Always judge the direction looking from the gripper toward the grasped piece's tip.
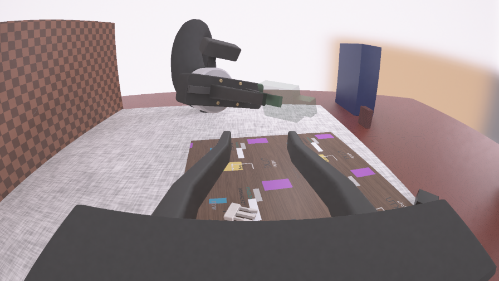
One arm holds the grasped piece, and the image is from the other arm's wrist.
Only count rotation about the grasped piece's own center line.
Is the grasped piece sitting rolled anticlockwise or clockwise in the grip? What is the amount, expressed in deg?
clockwise, 29°

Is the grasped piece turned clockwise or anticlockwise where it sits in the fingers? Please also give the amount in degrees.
clockwise, 29°
